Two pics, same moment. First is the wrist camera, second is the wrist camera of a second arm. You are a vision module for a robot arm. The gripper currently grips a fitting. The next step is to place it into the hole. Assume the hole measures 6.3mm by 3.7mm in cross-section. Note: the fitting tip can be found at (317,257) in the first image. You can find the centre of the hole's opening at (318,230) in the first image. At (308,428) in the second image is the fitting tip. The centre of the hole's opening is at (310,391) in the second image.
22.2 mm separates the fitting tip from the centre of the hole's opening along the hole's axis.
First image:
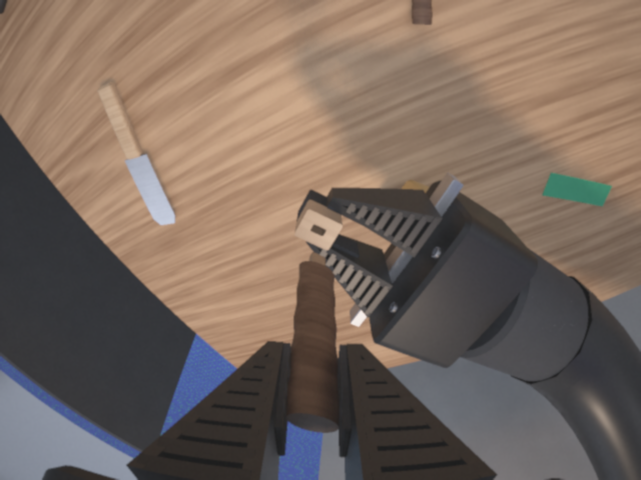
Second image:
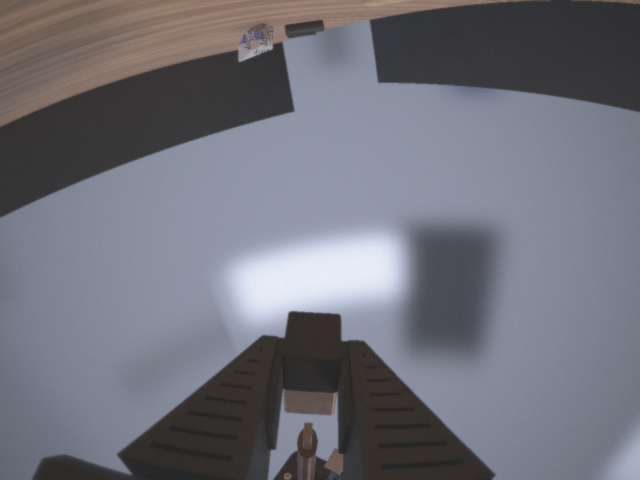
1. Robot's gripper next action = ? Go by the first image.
It's lined up and straight, so push it straight in.
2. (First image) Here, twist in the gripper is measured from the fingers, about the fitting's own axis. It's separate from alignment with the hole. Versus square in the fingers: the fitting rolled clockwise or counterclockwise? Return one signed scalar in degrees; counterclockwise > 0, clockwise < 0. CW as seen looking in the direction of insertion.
-26.0
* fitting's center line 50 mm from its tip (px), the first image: (314,357)
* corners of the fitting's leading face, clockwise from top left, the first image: (312,251), (325,257), (322,263), (308,257)
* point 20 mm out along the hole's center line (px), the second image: (308,426)
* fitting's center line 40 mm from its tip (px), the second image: (305,475)
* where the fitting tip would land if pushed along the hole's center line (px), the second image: (310,390)
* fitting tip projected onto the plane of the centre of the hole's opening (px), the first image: (318,230)
